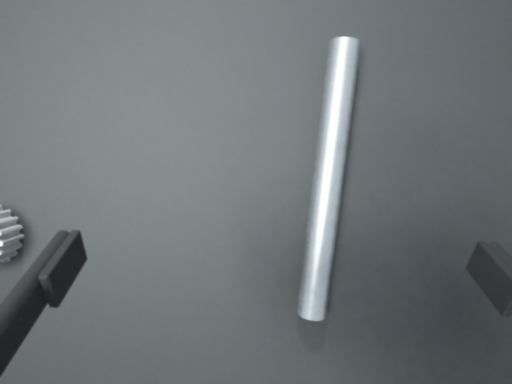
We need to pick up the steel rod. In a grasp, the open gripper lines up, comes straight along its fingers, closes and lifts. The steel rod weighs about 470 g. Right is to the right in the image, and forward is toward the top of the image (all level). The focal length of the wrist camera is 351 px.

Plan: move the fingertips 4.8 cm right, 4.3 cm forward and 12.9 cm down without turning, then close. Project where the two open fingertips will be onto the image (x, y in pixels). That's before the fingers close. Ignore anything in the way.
[255, 124] and [417, 130]

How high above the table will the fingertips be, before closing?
2.9 cm

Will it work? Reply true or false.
false
